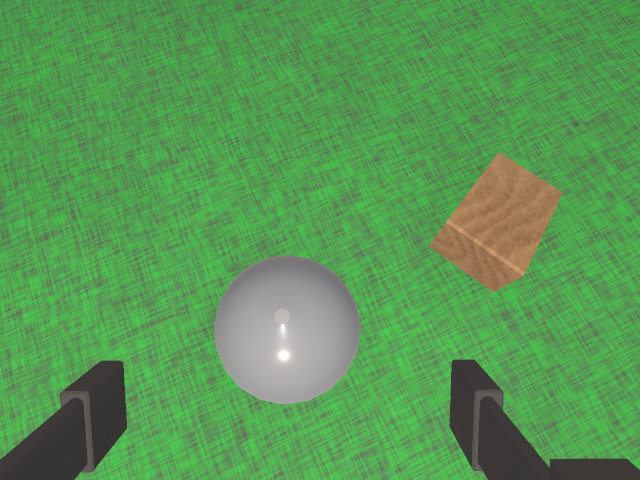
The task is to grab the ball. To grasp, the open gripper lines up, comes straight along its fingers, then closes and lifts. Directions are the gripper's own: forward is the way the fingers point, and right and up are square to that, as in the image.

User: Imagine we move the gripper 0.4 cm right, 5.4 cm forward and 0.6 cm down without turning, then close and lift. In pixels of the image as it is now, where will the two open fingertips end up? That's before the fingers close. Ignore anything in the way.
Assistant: (190, 349) and (421, 348)

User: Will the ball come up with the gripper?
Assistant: Yes
